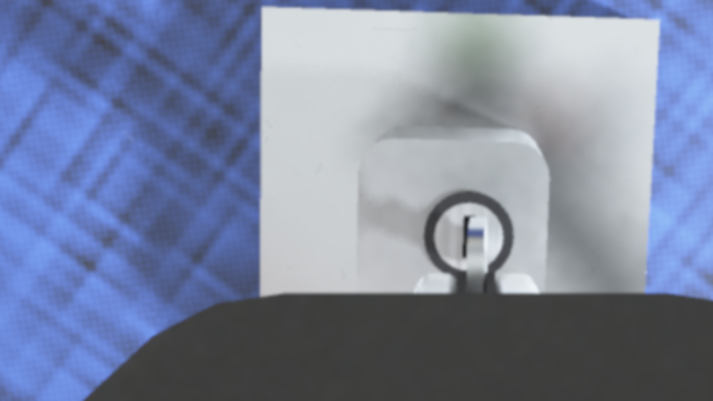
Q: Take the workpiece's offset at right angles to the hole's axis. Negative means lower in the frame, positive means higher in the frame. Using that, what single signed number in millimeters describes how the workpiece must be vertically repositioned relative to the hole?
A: +2.8 mm
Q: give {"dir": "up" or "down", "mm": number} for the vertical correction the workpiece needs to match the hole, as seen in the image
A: {"dir": "up", "mm": 2.8}
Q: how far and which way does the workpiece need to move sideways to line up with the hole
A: 3.0 mm left
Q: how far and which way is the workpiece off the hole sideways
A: 3.0 mm right
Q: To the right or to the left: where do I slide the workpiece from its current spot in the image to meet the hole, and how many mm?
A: To the left, 3.0 mm
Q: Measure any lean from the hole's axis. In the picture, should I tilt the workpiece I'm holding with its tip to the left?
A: Yes
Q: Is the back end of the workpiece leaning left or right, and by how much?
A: Left, 2°
